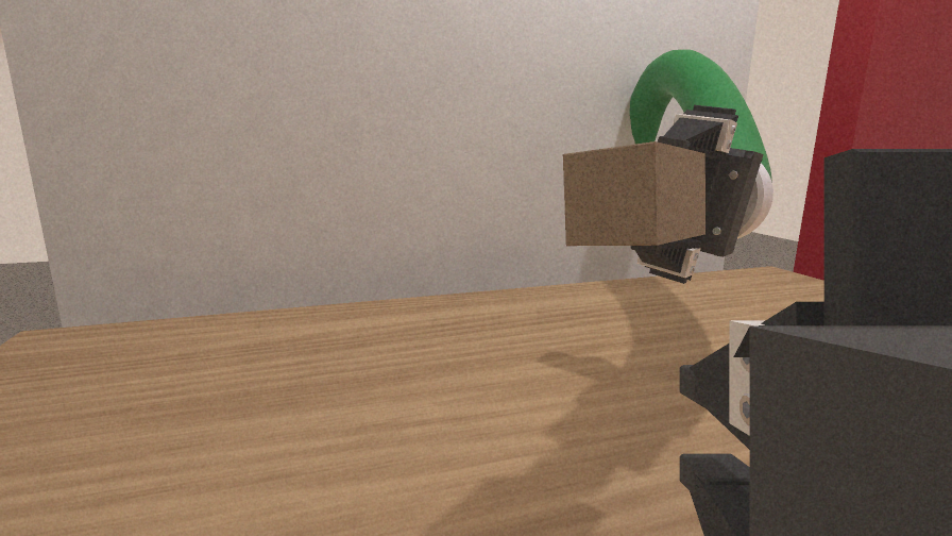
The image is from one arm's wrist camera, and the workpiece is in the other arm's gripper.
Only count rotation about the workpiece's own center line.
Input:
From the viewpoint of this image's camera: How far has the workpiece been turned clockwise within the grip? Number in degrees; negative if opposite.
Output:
-16

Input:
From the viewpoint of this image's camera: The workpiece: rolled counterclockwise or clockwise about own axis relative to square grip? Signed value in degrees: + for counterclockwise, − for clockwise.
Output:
16
